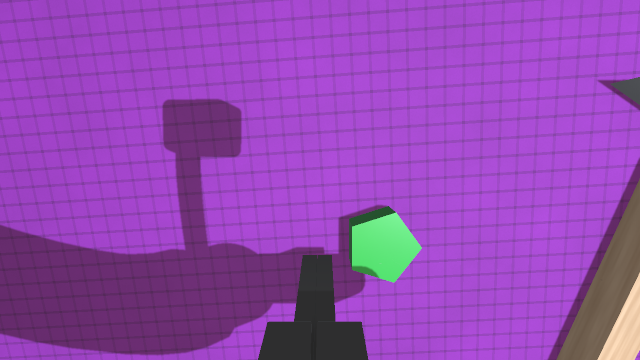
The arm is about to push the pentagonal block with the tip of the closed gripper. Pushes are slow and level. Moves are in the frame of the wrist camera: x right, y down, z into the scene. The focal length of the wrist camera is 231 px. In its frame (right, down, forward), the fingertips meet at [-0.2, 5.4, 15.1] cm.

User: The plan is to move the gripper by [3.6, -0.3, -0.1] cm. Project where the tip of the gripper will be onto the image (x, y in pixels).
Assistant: [373, 259]

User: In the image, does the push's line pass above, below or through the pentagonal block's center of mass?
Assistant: Below it

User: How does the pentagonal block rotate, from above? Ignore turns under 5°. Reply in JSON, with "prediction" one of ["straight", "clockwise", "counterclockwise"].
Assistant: {"prediction": "counterclockwise"}

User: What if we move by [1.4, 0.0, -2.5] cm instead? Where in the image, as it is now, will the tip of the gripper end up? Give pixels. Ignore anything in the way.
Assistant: [342, 279]

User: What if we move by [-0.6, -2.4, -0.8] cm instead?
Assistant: [308, 228]

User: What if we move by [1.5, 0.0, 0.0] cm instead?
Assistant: [340, 262]

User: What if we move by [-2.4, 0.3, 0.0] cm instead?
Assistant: [280, 267]
